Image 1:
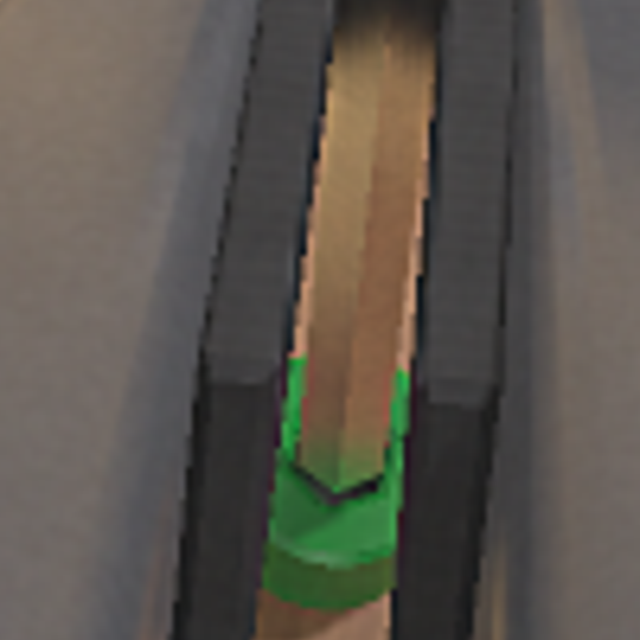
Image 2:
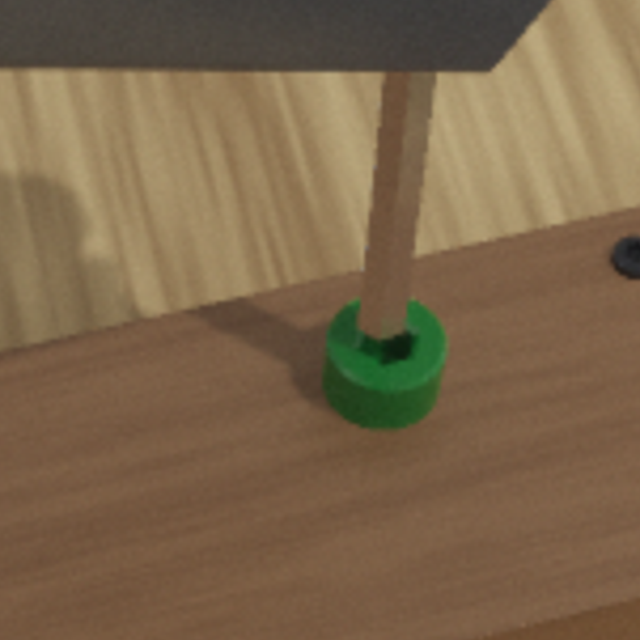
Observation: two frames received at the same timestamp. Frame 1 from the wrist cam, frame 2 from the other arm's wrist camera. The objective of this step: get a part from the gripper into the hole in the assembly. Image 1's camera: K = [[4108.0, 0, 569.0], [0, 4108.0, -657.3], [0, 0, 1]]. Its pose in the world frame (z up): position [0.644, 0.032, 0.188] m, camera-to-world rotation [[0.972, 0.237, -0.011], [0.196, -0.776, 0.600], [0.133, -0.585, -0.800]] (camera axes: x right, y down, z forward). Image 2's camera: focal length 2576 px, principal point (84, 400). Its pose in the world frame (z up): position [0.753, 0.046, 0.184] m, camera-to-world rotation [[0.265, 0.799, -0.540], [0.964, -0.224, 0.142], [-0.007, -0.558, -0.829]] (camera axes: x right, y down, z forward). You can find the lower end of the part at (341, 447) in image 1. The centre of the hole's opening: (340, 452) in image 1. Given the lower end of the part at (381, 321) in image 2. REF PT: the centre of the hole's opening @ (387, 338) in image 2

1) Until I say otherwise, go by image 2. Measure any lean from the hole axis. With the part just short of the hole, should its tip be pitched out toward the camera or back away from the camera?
Back away from the camera
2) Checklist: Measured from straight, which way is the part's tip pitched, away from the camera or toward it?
The tip is pitched 2° toward the camera.
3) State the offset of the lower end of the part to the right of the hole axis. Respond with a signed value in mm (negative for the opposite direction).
-0.7
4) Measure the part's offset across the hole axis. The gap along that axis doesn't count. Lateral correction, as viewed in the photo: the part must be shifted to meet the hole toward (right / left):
Right
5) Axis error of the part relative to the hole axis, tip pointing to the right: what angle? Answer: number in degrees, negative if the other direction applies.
1
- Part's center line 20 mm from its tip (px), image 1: (362, 253)
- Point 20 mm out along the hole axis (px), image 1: (385, 267)
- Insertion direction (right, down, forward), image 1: [-0.13, 0.58, 0.80]
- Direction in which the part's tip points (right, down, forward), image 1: [-0.09, 0.59, 0.80]
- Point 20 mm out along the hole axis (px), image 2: (412, 182)
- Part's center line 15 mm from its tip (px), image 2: (395, 197)
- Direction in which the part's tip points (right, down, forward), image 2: [0.02, 0.60, 0.80]
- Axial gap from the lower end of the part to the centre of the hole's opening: 2.6 mm
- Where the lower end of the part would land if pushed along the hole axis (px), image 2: (378, 340)
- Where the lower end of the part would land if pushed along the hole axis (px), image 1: (336, 469)
